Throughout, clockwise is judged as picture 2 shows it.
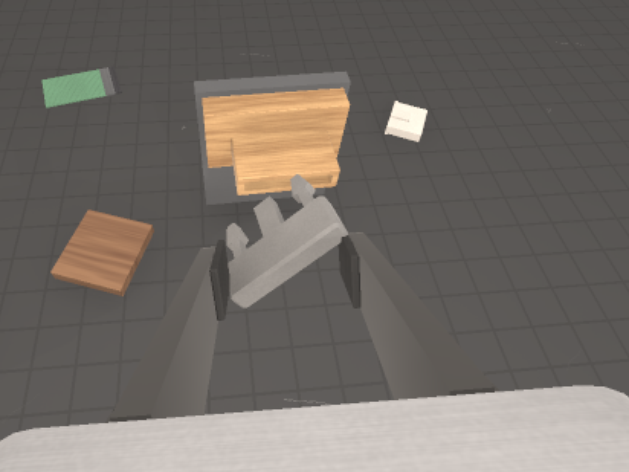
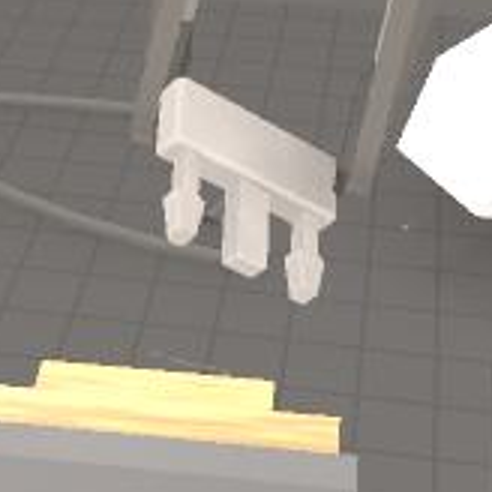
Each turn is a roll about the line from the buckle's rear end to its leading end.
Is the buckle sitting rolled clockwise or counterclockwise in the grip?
Clockwise
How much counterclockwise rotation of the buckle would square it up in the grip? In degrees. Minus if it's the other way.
31.2
